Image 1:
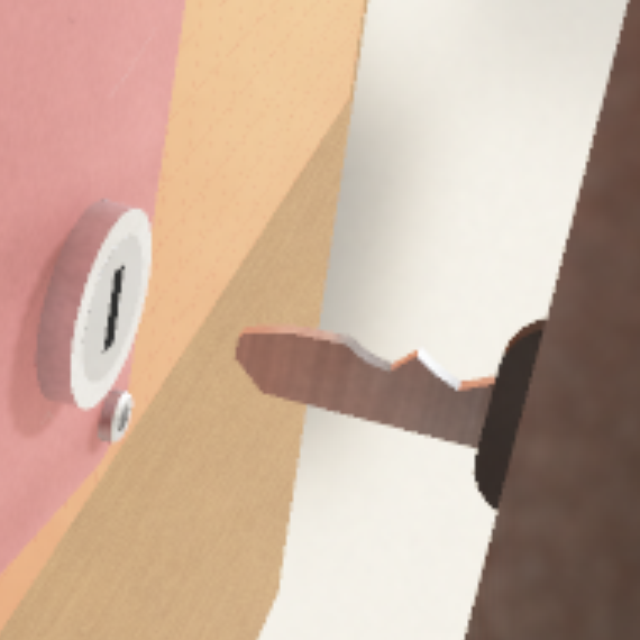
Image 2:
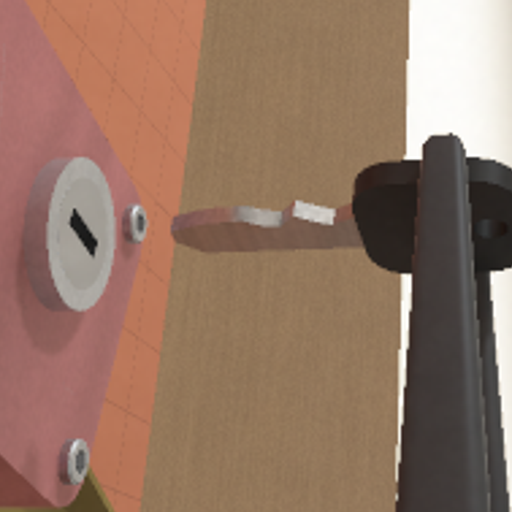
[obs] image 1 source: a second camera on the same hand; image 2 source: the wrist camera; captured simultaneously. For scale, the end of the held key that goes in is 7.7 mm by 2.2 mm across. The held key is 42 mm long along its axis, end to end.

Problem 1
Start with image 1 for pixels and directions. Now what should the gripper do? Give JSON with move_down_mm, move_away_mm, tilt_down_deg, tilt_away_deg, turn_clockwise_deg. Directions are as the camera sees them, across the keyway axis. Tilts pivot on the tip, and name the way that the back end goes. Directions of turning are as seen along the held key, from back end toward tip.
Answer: {"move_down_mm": -0.1, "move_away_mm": -0.1, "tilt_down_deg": 0, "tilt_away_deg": 0, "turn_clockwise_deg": 0}
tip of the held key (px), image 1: [240, 341]
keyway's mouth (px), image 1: [113, 308]
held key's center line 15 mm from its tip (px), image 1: [402, 384]
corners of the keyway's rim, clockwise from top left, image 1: [114, 271], [124, 263], [112, 344], [102, 353]
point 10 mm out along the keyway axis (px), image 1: [223, 336]
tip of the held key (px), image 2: [174, 229]
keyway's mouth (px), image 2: [83, 233]
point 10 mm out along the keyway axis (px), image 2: [161, 229]
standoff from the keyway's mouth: 11.6 mm
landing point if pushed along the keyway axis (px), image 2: [83, 233]
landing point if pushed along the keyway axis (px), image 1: [113, 309]
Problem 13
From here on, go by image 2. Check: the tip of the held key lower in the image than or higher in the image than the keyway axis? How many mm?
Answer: 0.0 mm
